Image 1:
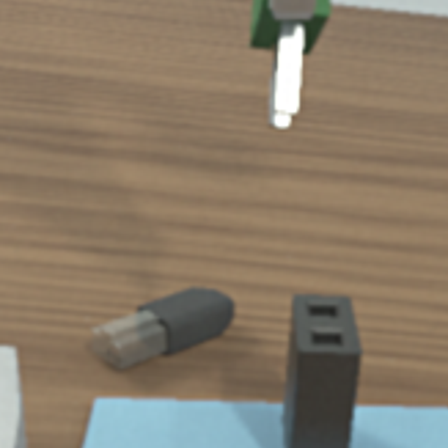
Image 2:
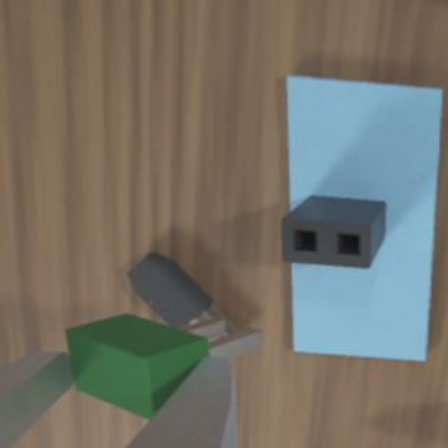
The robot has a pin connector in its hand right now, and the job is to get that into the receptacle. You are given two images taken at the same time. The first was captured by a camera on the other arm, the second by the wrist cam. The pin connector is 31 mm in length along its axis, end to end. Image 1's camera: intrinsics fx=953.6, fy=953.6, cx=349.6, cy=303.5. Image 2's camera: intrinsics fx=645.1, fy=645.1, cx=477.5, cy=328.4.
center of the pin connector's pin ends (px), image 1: [281, 120]
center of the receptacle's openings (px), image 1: [325, 321]
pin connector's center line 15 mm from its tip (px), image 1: [286, 45]
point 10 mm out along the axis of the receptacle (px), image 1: [330, 278]
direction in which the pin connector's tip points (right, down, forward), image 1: [-0.07, 1.00, -0.05]
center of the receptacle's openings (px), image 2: [326, 243]
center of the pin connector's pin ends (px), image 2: [237, 331]
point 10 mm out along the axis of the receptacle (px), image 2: [318, 253]
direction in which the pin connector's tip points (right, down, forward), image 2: [0.49, -0.27, 0.83]
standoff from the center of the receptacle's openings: 38.4 mm
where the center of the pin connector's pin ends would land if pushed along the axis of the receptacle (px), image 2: [283, 279]
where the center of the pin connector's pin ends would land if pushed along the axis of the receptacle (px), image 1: [269, 292]

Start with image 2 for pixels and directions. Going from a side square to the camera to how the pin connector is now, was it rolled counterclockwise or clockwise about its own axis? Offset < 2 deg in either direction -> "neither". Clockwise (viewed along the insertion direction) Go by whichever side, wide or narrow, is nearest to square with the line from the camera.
clockwise

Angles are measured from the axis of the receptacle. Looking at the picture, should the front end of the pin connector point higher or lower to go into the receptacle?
higher

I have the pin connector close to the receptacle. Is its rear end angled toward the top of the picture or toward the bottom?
Top

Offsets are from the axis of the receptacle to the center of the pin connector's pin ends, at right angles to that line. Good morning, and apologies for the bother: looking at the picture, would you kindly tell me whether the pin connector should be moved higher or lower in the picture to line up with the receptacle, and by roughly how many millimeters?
Higher, by 10.3 mm

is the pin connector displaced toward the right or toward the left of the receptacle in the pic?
toward the left

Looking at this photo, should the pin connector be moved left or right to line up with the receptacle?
It should be moved right.

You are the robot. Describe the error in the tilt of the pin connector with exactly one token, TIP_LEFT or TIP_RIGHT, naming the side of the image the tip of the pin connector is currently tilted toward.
TIP_RIGHT

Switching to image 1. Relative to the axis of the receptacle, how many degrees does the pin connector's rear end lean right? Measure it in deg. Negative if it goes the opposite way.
-1
